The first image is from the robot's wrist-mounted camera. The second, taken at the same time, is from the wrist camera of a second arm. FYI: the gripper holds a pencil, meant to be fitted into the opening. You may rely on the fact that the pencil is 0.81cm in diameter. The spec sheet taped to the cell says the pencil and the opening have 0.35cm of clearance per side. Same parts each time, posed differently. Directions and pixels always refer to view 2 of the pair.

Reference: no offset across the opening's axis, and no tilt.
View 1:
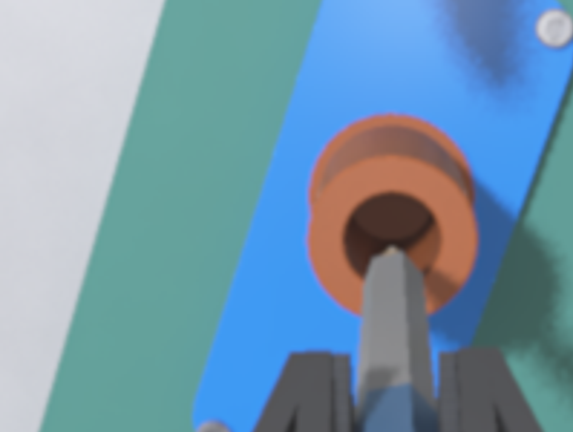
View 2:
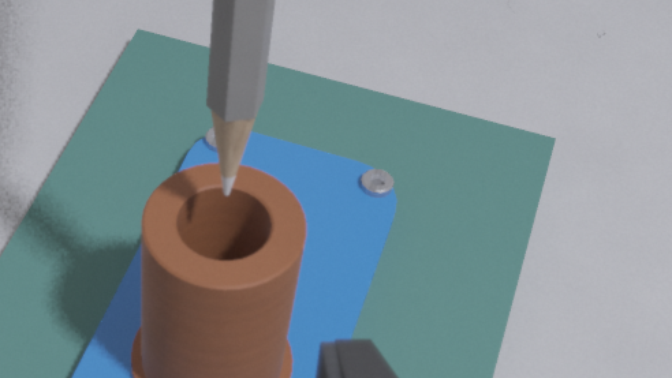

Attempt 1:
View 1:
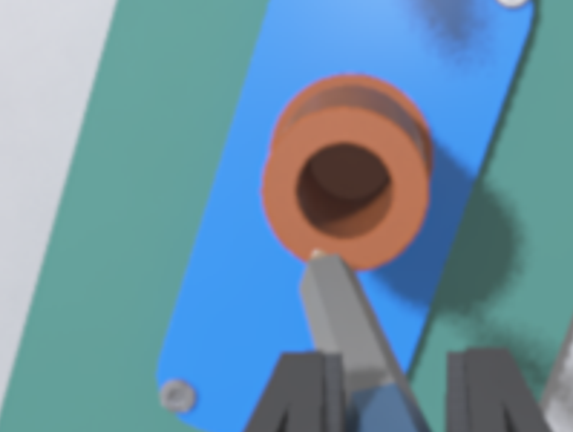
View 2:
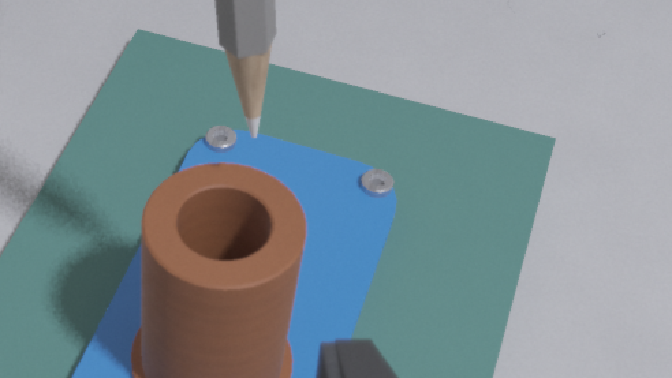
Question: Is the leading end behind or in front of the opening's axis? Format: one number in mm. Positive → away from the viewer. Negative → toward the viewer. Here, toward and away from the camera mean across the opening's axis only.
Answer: 7.3
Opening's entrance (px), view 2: (223, 221)
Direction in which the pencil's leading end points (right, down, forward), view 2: [0.15, 0.59, 0.80]

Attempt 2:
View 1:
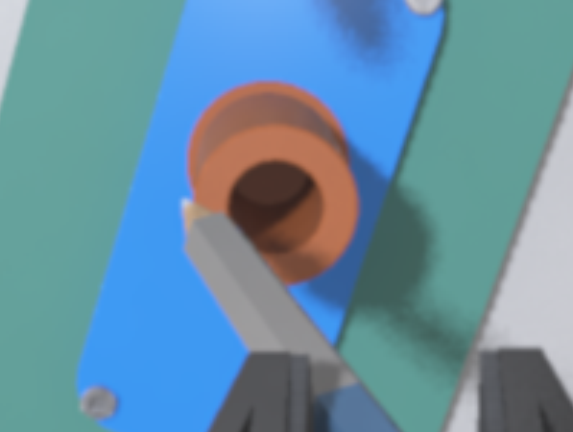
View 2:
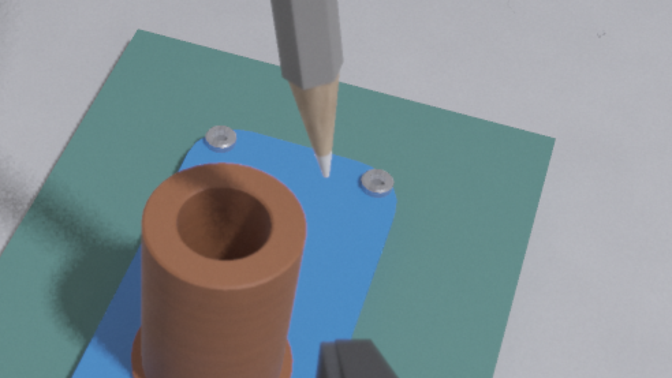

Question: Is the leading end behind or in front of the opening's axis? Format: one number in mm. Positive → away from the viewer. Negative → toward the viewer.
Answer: -3.4
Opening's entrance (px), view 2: (223, 221)
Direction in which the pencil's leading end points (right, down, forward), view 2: [0.23, 0.64, 0.74]

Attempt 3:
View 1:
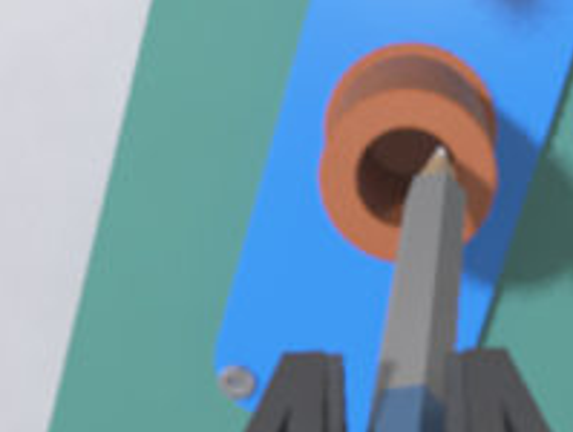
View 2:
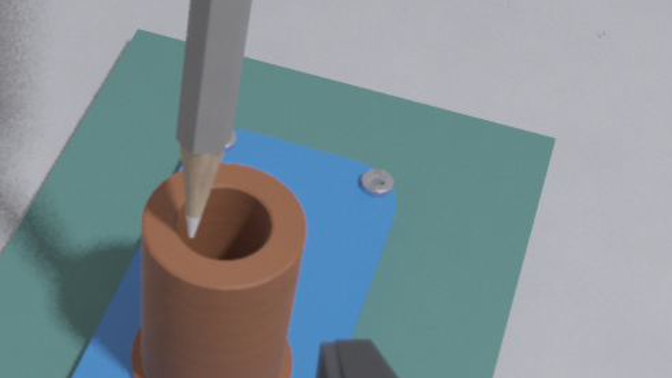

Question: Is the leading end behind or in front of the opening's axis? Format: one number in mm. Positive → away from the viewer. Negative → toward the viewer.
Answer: -4.5
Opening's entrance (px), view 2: (223, 221)
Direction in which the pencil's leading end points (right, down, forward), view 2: [-0.04, 0.68, 0.73]

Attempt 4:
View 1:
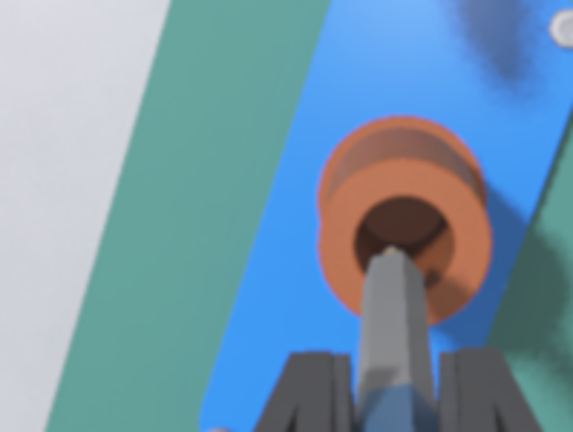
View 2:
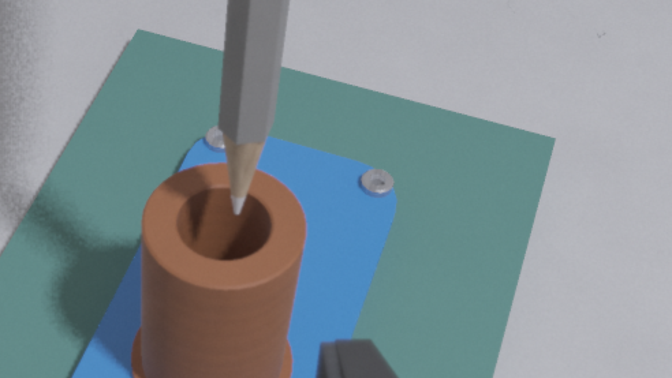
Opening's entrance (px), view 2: (223, 221)
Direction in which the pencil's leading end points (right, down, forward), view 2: [0.02, 0.58, 0.81]

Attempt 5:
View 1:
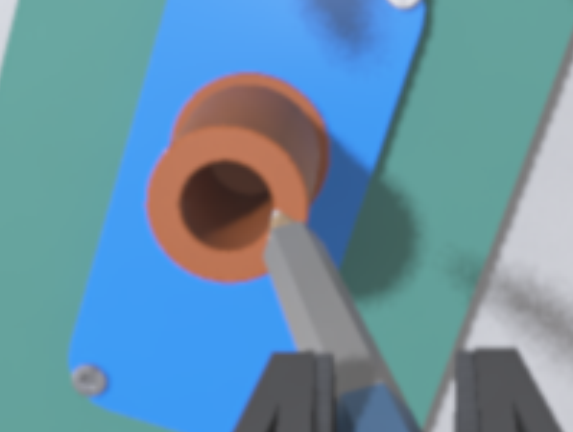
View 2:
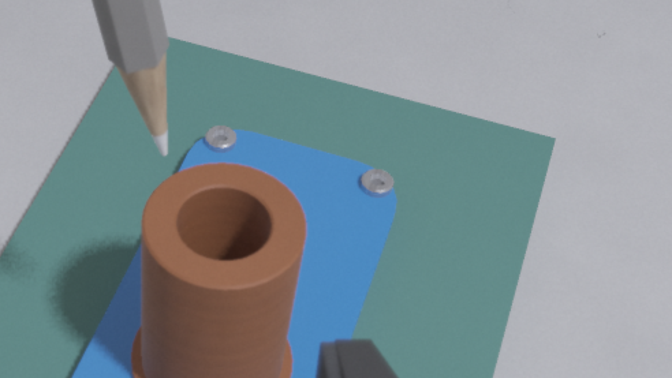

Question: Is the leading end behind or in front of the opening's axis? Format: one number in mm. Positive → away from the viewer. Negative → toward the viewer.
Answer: -4.3
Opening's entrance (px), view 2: (223, 221)
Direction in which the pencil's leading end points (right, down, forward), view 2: [0.21, 0.58, 0.79]
